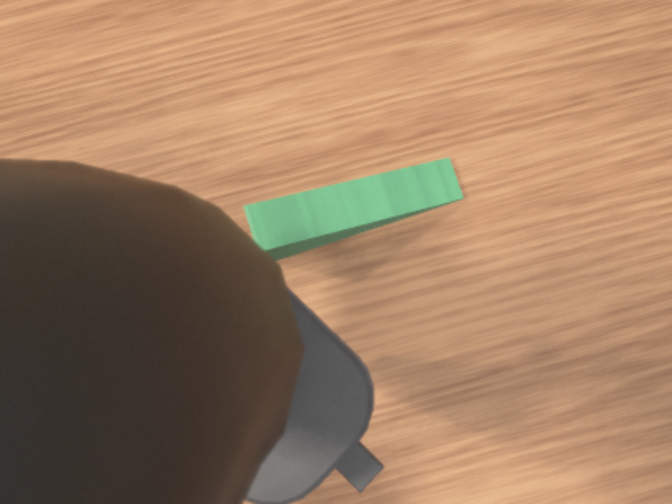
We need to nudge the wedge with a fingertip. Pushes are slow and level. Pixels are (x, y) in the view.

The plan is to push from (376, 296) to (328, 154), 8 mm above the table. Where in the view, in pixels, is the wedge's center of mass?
(331, 214)

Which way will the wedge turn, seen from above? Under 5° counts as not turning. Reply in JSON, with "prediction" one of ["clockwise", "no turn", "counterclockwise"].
{"prediction": "counterclockwise"}
